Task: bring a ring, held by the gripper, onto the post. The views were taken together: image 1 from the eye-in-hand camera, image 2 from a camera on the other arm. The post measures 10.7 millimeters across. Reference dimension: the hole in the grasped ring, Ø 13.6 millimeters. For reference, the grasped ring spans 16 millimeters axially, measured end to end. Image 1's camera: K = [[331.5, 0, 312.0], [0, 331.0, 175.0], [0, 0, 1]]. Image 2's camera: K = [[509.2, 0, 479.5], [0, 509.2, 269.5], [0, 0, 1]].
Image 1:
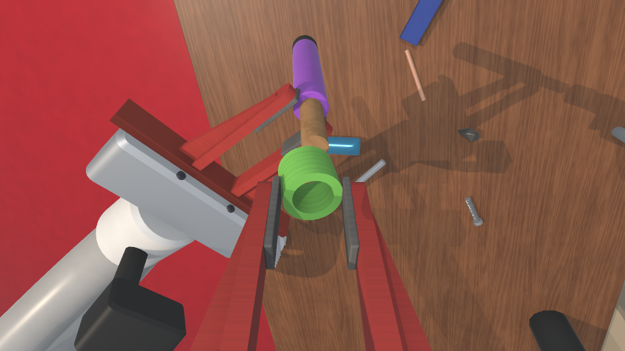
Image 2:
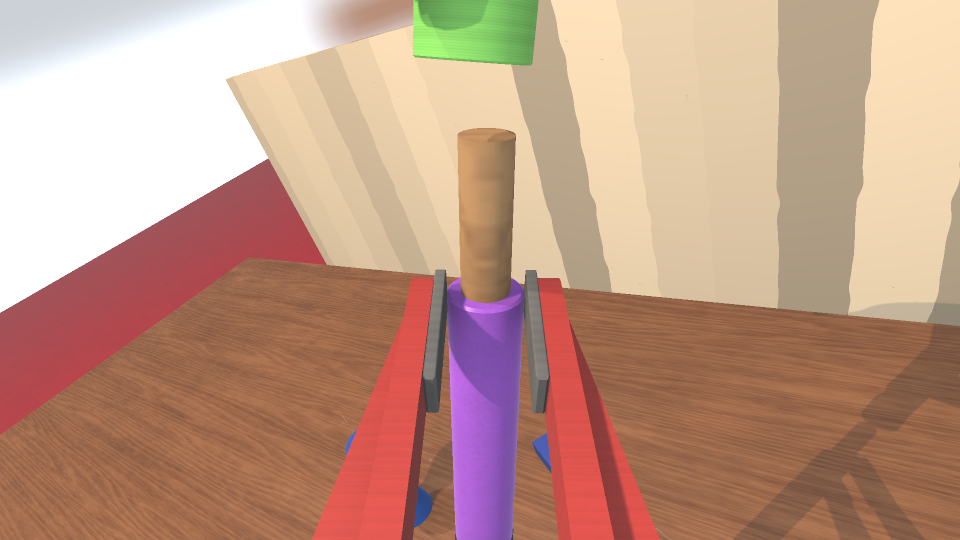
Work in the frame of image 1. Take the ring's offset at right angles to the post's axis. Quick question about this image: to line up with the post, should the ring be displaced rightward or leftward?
It should be displaced rightward.

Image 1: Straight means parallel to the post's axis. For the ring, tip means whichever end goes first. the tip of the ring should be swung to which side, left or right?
right

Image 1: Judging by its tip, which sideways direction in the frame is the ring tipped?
Left

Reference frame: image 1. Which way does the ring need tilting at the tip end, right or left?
Right
